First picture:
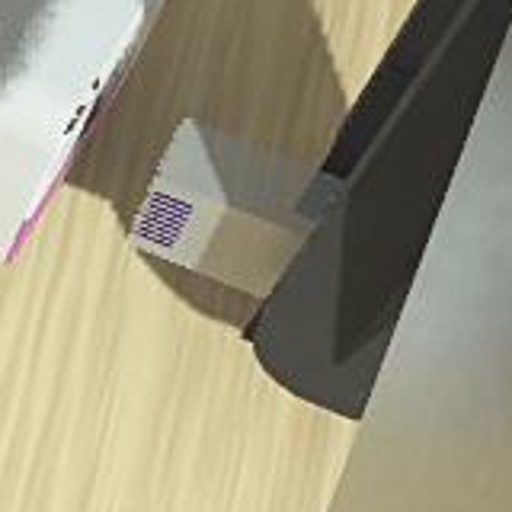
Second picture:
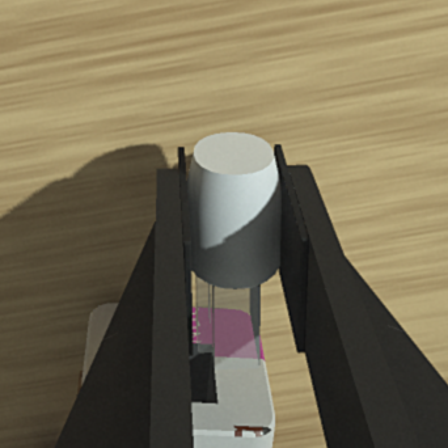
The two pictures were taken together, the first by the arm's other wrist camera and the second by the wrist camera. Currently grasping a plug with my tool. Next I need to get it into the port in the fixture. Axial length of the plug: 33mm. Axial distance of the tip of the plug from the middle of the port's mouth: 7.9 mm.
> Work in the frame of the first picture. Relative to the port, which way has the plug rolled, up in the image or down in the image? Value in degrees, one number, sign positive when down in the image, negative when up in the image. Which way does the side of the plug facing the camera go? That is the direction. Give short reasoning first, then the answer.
Across its tip, its midline runs from (134, 220) to (170, 142)
Matched to the port, that would run from (134, 220) to (169, 142)
So it's rolled about 1° down in the image
Final answer: 1

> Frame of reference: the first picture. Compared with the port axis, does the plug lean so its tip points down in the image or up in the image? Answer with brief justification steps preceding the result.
Tip at (152, 181)
10 mm back along its center line: (260, 224)
If it were straight, that would be at (254, 234)
The difference has a component of 11.9 px up in the image
At about 11.86 px/mm, that's 11.9 / 11.86 = 1.0 mm
Its tail end leans asin(1.0 / 10) = 6° that way, so its tip points down in the image
Final answer: down

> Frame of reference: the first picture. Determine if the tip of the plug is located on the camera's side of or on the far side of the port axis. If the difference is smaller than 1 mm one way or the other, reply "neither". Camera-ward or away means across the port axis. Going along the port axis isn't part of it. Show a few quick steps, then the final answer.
The first picture: tip at (152, 181), port at (97, 105)
The second picture: tip at (232, 340), port at (192, 371)
Let g be the gap along the axis, d the offset away from the first picture's camera, and s the offset downward in the first picture
s ≈ 3.6 mm
In the first picture it looks 7.6 mm out along the axis: 1.0 g + 0.06 d = 7.6
In the second picture it looks 5.8 mm across the axis (right is positive): -0.66 d + 0.75 s = 5.8
Solving: g = 7.9 mm, d = -4.7 mm
Final answer: camera's side

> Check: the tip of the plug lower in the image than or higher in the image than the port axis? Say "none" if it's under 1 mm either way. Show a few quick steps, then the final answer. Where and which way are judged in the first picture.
Tip at (152, 181), port at (97, 105)
Gap along the axis ≈ 7.9 mm
Pushed straight in, it lands at (74, 139)
Its miss has a component of 41.2 px down in the image
Scale that way ≈ 11.49 px/mm
Offset = 41.2 / 11.49 = 3.6 mm
Final answer: lower
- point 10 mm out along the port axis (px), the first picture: (195, 156)
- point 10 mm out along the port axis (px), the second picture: (197, 318)
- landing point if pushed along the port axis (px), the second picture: (228, 381)

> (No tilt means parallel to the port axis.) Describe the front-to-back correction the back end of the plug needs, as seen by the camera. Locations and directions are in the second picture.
Leaning away from the camera

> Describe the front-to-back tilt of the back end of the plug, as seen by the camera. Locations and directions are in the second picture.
Leaning toward the camera

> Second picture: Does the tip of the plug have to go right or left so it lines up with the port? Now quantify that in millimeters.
left, 5.8 mm
